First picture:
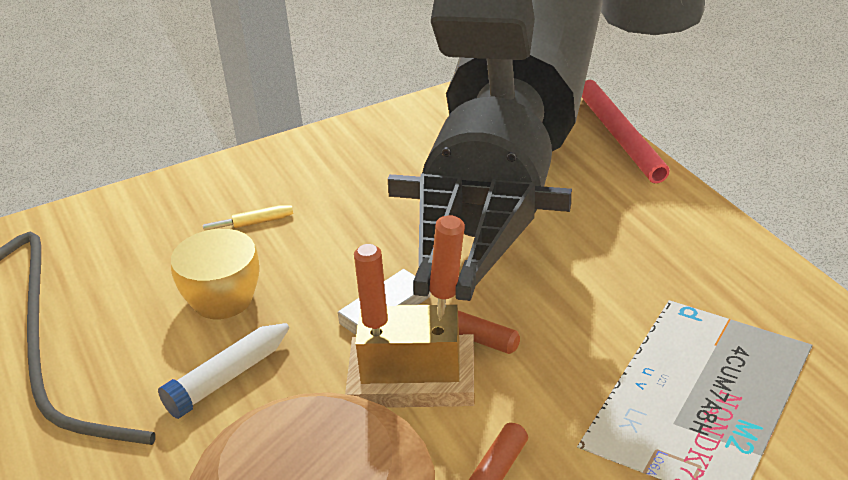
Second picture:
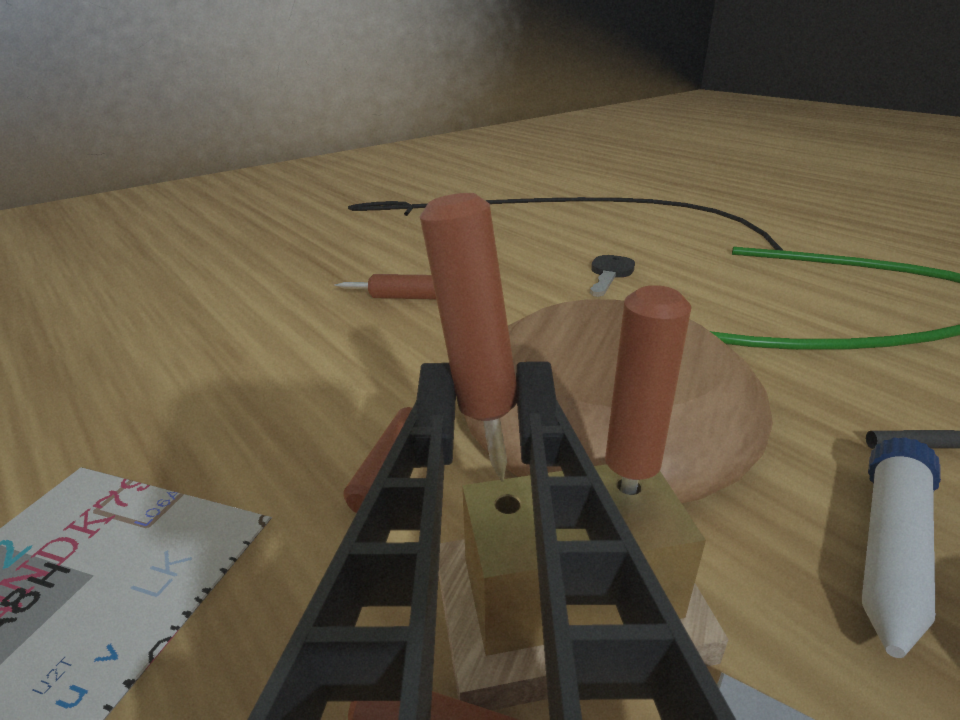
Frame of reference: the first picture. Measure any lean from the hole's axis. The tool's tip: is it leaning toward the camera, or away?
away

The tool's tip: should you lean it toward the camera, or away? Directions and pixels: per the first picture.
toward

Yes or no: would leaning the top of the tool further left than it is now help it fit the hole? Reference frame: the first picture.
yes

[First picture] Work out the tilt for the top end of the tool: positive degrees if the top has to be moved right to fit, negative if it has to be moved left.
-7°

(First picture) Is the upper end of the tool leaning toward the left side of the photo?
No

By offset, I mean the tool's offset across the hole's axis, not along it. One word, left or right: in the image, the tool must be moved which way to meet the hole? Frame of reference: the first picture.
left

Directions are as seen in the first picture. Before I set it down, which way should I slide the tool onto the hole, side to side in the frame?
Left

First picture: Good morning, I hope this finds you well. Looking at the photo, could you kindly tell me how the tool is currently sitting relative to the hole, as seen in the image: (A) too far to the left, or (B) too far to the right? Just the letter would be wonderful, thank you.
B
